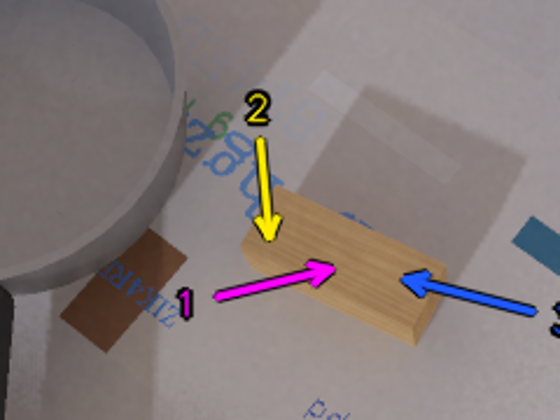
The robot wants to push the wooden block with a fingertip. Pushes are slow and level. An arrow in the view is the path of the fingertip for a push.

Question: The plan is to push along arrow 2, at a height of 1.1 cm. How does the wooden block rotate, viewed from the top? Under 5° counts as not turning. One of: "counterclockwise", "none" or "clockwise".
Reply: counterclockwise
